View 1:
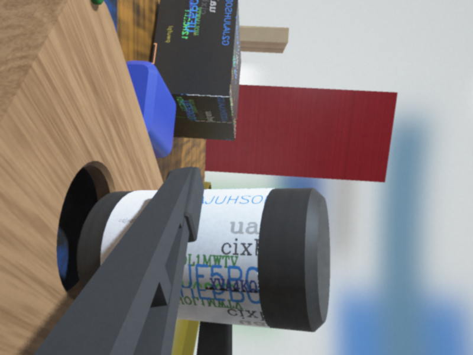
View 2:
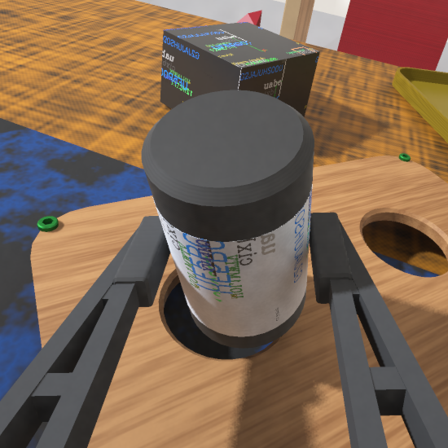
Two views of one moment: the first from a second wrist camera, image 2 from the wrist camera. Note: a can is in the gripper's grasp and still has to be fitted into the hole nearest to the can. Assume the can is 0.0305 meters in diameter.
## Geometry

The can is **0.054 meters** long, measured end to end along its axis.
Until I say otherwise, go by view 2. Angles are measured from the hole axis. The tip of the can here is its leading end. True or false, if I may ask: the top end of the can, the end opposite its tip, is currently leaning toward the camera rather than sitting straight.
True

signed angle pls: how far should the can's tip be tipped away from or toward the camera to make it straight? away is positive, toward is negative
-13°

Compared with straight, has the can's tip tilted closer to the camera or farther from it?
Farther from the camera.

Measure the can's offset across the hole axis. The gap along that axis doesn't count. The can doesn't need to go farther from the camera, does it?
Yes, it does.

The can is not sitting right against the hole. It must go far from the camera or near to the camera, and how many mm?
Far from the camera, by 1 mm.

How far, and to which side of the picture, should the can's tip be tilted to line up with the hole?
10° to the left

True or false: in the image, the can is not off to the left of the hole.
True

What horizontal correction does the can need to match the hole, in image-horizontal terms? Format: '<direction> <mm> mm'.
left 5 mm

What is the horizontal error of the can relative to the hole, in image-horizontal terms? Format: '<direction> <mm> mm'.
right 5 mm
